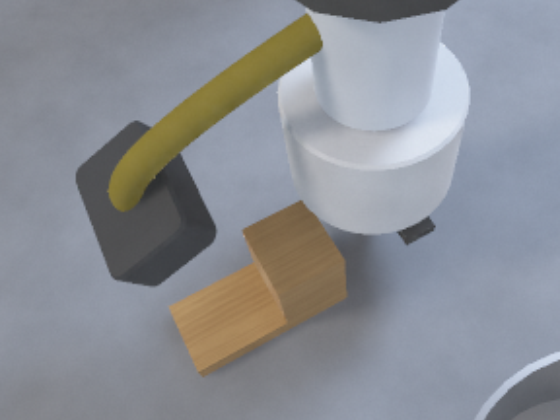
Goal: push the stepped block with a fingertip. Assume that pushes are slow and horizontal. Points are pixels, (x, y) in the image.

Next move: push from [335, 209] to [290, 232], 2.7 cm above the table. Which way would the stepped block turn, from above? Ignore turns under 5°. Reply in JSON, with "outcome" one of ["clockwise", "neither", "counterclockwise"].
{"outcome": "counterclockwise"}
